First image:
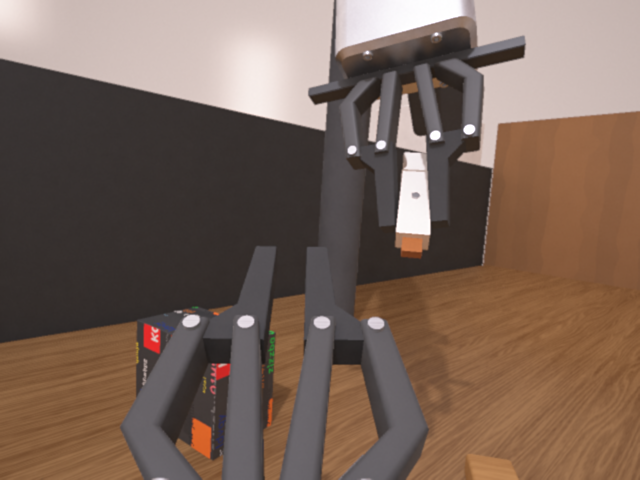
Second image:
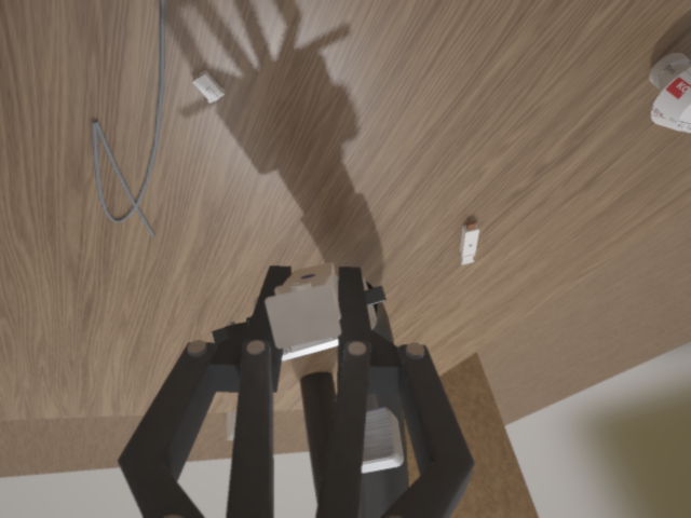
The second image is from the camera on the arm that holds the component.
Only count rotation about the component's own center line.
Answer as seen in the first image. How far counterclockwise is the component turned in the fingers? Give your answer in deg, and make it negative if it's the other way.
-14

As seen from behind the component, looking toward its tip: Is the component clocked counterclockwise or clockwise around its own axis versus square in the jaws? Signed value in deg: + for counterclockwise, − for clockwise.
14

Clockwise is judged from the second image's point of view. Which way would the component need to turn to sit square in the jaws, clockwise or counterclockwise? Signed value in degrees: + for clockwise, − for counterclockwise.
14

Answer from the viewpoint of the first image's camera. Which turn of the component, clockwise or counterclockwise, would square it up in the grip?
Counterclockwise
